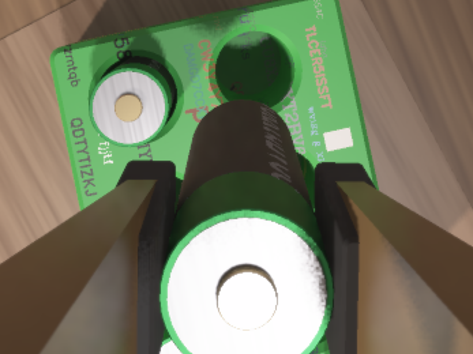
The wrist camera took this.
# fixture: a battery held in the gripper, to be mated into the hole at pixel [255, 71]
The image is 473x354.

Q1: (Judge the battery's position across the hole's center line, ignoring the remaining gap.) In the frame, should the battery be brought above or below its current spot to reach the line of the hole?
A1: Above
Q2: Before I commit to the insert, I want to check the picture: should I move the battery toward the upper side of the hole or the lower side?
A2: Move it toward the upper side in the picture.
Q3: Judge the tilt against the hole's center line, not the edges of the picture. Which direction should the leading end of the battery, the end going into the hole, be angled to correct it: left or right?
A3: left
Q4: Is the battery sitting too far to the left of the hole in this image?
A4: Yes
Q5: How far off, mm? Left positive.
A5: 7.5 mm
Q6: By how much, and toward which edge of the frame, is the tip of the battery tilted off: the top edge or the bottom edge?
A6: 4° toward the top edge
